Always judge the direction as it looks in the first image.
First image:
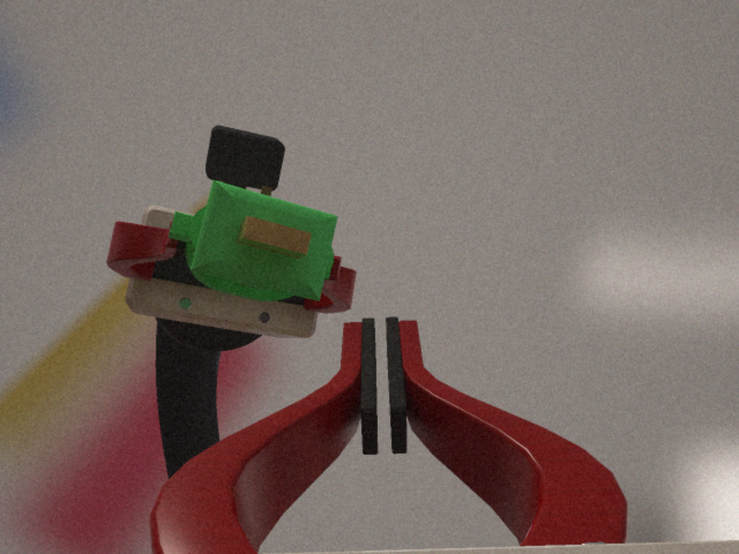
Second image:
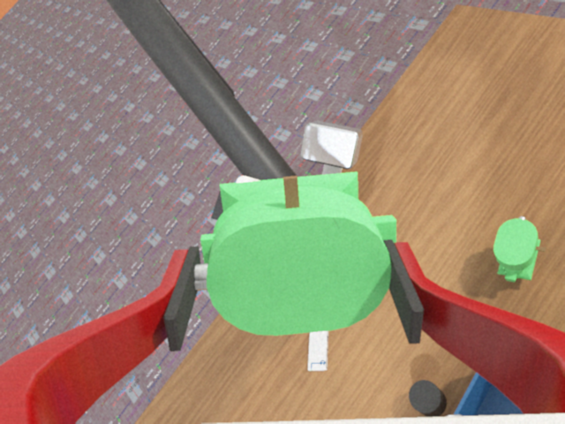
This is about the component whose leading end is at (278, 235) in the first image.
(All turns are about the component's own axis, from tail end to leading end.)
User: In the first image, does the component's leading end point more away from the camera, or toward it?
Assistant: toward
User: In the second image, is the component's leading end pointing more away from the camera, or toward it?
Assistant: away
